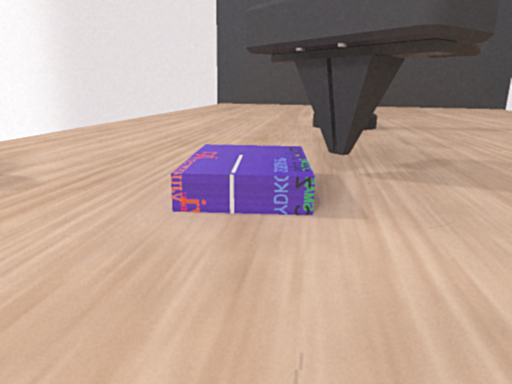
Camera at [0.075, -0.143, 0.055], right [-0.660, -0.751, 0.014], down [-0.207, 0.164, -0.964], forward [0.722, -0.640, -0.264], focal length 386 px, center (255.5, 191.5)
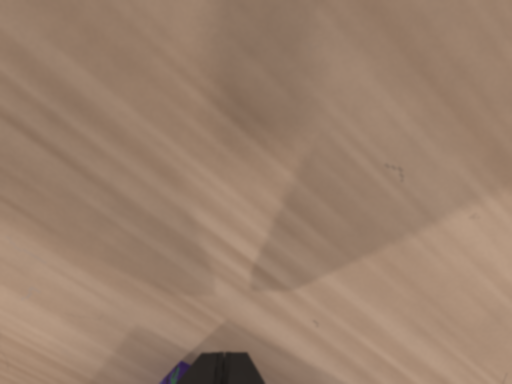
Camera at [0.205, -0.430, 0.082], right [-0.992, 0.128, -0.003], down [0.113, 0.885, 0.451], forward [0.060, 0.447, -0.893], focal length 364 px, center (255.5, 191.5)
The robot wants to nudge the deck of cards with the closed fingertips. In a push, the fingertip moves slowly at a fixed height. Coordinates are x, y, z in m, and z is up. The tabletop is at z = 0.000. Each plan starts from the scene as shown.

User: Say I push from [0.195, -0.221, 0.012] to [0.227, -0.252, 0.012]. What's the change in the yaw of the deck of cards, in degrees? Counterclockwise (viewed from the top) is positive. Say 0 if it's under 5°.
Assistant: -14

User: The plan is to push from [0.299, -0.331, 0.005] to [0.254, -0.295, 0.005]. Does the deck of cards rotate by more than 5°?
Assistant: No.

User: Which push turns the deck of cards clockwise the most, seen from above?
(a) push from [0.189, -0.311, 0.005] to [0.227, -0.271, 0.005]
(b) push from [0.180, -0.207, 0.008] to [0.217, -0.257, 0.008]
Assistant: (a)
